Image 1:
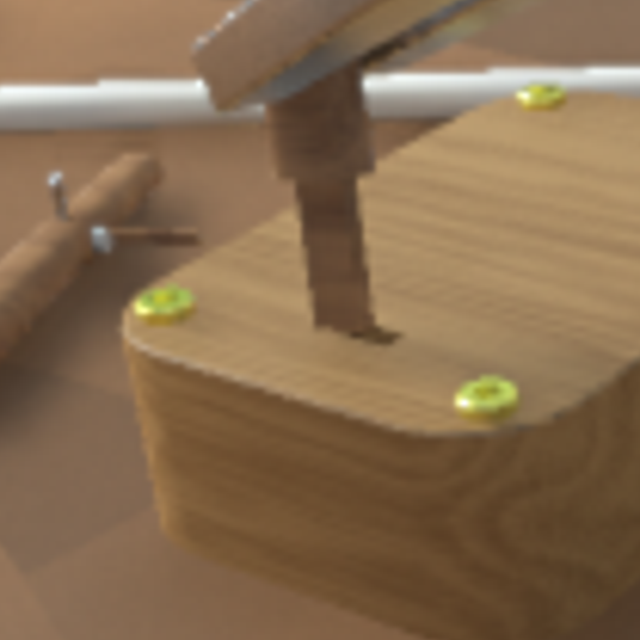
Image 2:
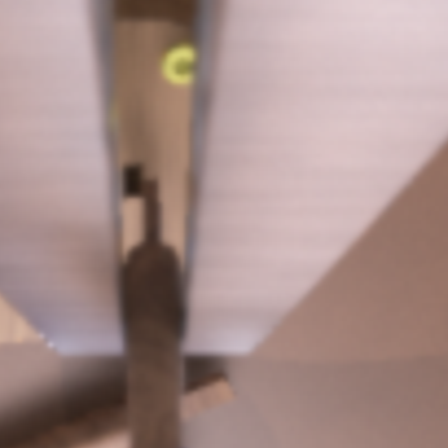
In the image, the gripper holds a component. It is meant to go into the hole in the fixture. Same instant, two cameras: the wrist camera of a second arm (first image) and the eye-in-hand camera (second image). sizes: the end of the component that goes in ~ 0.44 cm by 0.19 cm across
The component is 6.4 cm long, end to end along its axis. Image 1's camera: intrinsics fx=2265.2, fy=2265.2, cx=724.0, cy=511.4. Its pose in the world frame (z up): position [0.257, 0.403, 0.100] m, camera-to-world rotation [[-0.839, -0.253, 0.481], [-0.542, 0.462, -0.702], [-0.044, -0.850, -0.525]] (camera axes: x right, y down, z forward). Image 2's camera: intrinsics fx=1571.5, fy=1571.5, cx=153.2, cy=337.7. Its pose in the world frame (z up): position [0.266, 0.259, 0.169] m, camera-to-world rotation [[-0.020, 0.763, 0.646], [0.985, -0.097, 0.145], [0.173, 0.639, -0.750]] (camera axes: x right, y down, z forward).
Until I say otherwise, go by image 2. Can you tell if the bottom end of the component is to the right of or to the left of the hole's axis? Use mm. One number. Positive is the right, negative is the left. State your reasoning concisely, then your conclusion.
Leading end at (152, 192), hole at (133, 181)
Gap along the axis ≈ 1.3 mm
Pushed straight in, it lands at (150, 186)
Its miss has a component of 14.9 px to the right
Scale that way ≈ 8.55 px/mm
Offset = 14.9 / 8.55 = 1.7 mm
So: 1.7

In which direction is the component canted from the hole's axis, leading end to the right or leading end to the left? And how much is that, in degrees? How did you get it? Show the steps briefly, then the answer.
Leading end at (152, 192)
30 mm back along its center line: (154, 389)
If it were straight, that would be at (202, 359)
The difference has a component of 54.8 px to the left
At about 9.69 px/mm, that's 54.8 / 9.69 = 5.7 mm
Its back end leans asin(5.7 / 30) = 11° that way, so its leading end points to the right
So: 11 degrees right

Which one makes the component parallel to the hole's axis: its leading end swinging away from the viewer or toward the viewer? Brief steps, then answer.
Leading end at (152, 192)
30 mm back along its center line: (154, 389)
If it were straight, that would be at (202, 359)
The difference has a component of 19.7 px away from the viewer
At about 7.1 px/mm, that's 19.7 / 7.1 = 2.8 mm
Its back end leans asin(2.8 / 30) = 5° that way, so its leading end points toward the viewer
So: away

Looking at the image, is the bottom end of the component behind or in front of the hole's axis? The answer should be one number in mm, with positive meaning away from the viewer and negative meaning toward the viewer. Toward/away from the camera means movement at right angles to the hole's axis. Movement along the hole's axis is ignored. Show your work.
Image 2: leading end at (152, 192), hole at (133, 181)
Image 1: leading end at (344, 328), hole at (372, 334)
Let g be the gap along the axis, d the offset away from image 2's camera, and s the offset to the right in image 2
s ≈ 1.7 mm
In image 2 it looks 1.9 mm out along the axis: 0.58 g + 0.81 d - 0.01 s = 1.9
In image 1 it looks 0.8 mm out along the axis: 0.9 g + 0.22 d - 0.39 s = 0.8
Solving: g = 1.3 mm, d = 1.5 mm
So: 1.5
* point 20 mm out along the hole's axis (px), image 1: (339, 95)
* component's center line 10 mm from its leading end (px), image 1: (328, 202)
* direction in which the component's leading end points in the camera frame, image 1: [0.07, 0.94, 0.34]
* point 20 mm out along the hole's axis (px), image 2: (163, 286)
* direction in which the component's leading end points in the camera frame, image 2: [-0.01, -0.74, 0.67]
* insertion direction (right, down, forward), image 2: [-0.17, -0.64, 0.75]
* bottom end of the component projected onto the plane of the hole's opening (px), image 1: (347, 342)
